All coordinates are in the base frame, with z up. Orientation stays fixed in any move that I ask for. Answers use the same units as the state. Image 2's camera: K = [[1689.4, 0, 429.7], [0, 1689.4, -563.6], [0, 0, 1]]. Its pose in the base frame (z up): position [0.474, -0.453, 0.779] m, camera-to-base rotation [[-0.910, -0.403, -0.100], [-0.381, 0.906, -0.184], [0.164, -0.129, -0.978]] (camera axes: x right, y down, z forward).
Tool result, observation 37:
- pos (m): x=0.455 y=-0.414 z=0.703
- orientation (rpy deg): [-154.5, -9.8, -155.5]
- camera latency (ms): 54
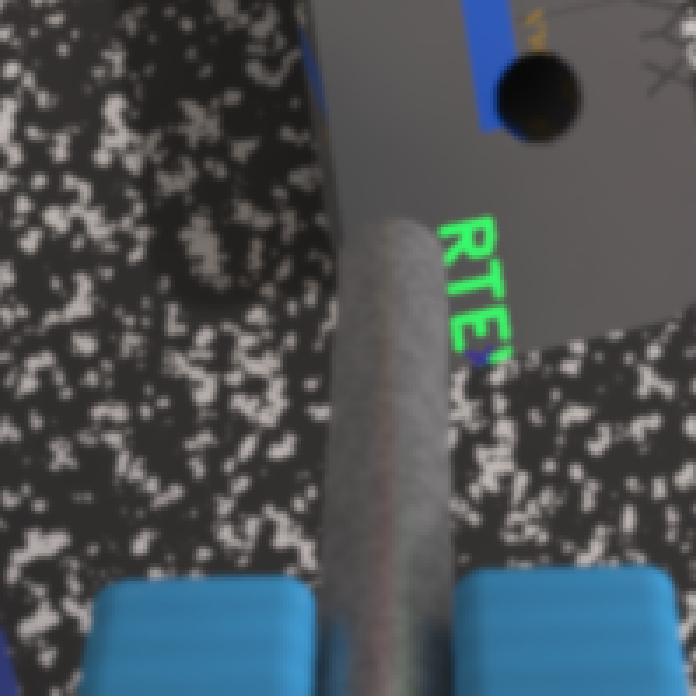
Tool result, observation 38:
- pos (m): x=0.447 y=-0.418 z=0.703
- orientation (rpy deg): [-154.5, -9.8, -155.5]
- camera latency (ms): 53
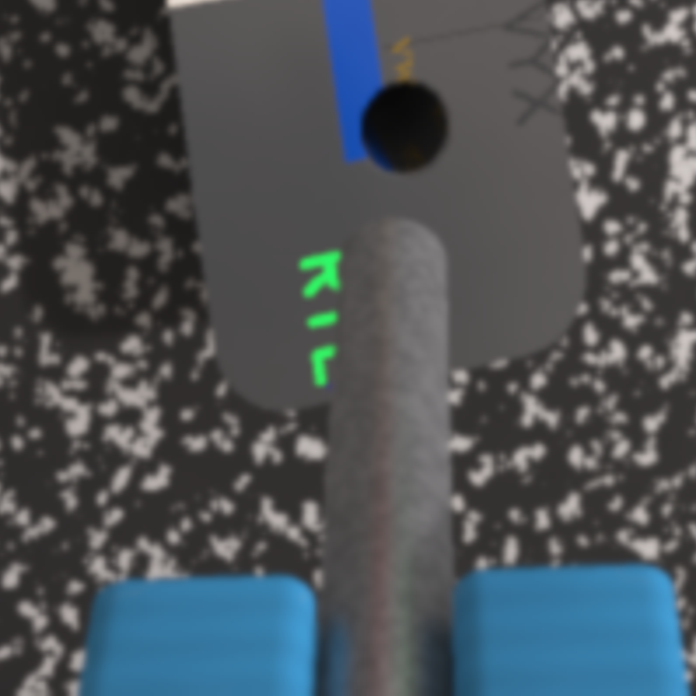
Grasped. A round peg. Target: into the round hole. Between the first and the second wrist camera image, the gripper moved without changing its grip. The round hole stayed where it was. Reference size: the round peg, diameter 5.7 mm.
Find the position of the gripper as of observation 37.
x=0.455 y=-0.414 z=0.703

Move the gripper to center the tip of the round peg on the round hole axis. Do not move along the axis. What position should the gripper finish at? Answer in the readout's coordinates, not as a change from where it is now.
x=0.443 y=-0.420 z=0.703
